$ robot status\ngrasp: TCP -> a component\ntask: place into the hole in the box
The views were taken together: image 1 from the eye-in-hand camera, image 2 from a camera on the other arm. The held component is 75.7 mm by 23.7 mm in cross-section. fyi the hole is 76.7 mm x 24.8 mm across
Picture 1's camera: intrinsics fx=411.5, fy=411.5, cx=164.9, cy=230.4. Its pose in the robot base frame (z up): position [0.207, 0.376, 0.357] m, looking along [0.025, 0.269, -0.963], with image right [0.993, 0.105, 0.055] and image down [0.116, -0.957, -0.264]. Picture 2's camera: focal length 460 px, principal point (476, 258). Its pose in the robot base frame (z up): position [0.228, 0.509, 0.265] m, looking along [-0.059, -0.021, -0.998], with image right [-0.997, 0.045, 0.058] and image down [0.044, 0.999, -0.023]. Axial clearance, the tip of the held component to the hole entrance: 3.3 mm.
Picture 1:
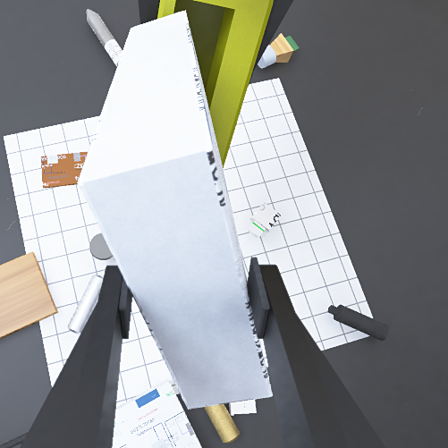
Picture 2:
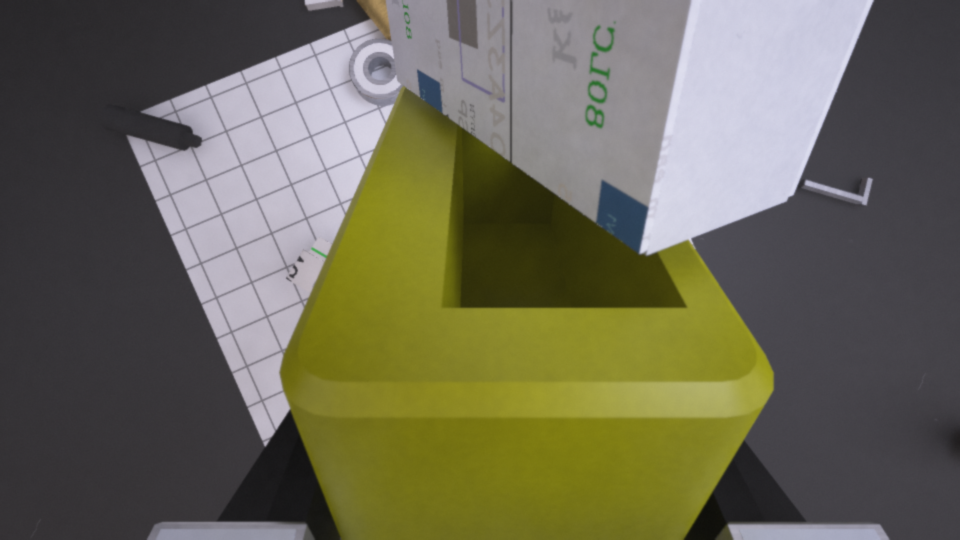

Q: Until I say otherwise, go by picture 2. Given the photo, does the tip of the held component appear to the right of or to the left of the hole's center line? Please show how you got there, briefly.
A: Tip at (535, 123), hole at (529, 152)
Gap along the axis ≈ 3.3 mm
Pushed straight in, it lands at (534, 142)
Its miss has a component of 4.2 px to the right
Scale that way ≈ 5.87 px/mm
Offset = 4.2 / 5.87 = 0.7 mm
So: right
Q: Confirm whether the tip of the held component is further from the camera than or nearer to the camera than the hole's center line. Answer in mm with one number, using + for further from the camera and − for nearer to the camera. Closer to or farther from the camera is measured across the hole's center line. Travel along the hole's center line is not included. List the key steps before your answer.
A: Picture 2: tip at (535, 123), hole at (529, 152)
Picture 1: tip at (181, 105), hole at (186, 94)
Let g be the gap along the axis, d the offset away from picture 2's camera, and s the offset to the right in picture 2
s ≈ 0.7 mm
In picture 2 it looks 4.8 mm out along the axis: 0.92 g + 0.4 d = 4.8
In picture 1 it looks 4.9 mm out along the axis: 0.31 g + 0.9 d - 0.29 s = 4.9
Solving: g = 3.2 mm, d = 4.6 mm
So: 4.6
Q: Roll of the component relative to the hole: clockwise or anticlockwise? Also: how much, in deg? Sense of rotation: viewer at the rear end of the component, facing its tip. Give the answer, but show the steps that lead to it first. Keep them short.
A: Across its tip, its midline runs from (476, 137) to (589, 111)
Matched to the hole, that would run from (469, 126) to (602, 120)
So it's rolled about 27° anticlockwise
So: 27° anticlockwise
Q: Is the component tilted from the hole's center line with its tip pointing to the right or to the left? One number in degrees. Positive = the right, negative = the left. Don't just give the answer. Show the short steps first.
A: Tip at (535, 123)
10 mm back along its center line: (537, 61)
If it were straight, that would be at (540, 61)
The difference has a component of 2.8 px to the left
At about 6.37 px/mm, that's 2.8 / 6.37 = 0.4 mm
Its rear end leans asin(0.4 / 10) = 2° that way, so its tip points to the right
So: 2
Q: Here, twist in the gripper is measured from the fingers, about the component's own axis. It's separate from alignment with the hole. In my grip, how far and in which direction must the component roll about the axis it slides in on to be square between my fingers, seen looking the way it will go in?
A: 16° clockwise
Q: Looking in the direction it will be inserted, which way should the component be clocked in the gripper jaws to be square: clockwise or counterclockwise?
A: Clockwise
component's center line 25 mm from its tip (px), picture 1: (183, 126)
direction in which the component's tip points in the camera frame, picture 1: [0.01, -0.60, 0.80]
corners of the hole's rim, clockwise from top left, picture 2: (461, 85), (566, 85), (687, 308), (441, 308)
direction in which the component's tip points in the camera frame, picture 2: [0.04, 0.80, 0.59]
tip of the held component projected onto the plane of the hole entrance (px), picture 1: (181, 102)
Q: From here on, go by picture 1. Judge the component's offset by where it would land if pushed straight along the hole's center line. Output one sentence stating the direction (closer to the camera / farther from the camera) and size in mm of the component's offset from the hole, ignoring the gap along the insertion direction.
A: The component is 4.1 mm farther from the camera.
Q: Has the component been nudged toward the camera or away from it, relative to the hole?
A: Away from it
